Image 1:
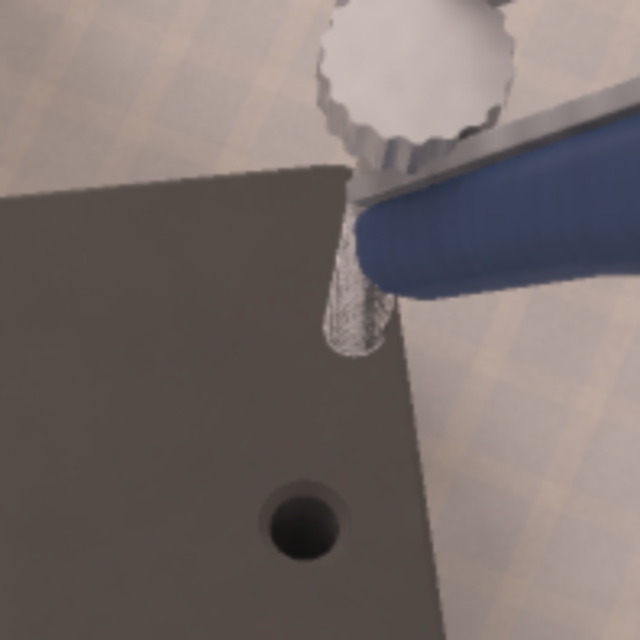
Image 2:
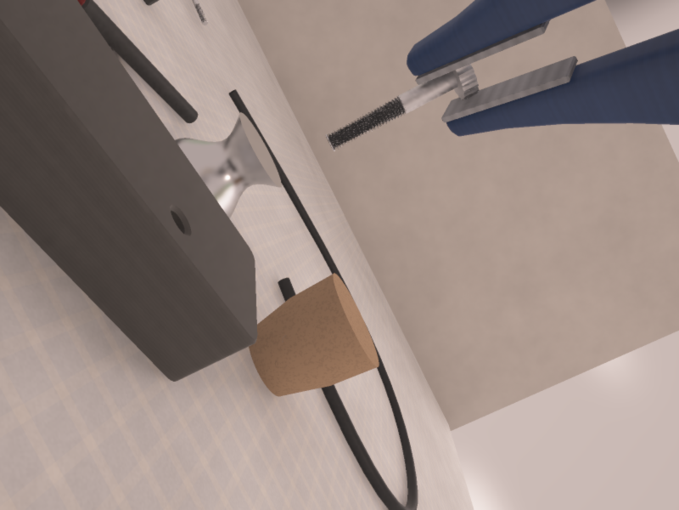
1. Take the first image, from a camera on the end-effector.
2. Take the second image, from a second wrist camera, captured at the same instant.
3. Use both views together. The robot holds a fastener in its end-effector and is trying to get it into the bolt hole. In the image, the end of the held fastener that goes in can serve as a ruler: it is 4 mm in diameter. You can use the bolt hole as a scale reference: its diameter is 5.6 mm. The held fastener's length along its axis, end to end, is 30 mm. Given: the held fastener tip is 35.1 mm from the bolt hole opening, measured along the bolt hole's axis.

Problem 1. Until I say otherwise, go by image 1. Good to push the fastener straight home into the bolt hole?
Yes. It's lined up and straight, so push it straight in.
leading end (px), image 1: (354, 329)
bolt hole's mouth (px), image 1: (305, 524)
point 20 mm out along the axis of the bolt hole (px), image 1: (327, 424)
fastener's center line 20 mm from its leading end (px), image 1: (392, 166)
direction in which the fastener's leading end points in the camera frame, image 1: [0.06, 0.25, 0.97]
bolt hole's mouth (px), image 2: (181, 220)
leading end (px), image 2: (329, 143)
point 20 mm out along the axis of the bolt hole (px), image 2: (264, 176)
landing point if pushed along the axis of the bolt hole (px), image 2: (180, 220)
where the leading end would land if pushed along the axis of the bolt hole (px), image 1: (308, 524)
